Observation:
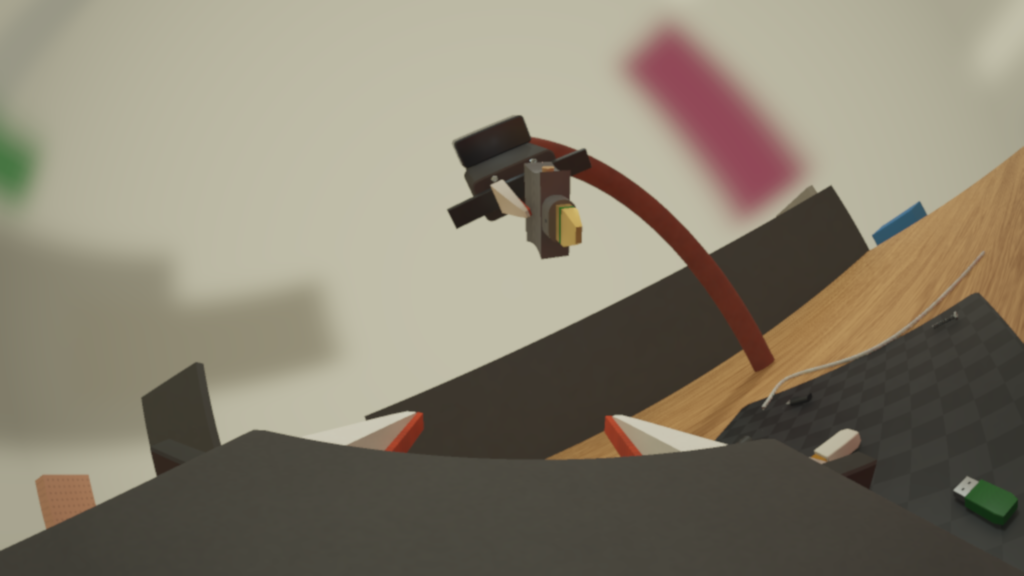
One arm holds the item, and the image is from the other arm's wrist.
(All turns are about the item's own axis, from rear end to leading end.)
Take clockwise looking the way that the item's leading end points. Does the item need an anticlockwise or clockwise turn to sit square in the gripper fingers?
Clockwise
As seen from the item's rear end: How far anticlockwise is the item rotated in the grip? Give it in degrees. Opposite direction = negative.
19.6
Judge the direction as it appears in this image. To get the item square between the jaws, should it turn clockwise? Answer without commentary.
No
